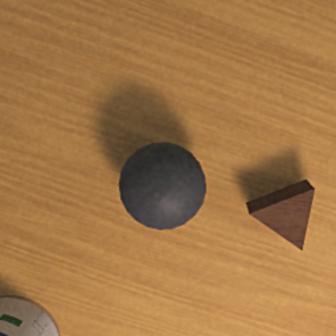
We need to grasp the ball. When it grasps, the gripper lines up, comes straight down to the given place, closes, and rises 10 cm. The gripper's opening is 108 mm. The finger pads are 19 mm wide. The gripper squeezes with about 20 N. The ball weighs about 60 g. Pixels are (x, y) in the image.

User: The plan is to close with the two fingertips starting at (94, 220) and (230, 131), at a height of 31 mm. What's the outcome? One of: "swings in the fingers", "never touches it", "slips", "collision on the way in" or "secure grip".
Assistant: secure grip
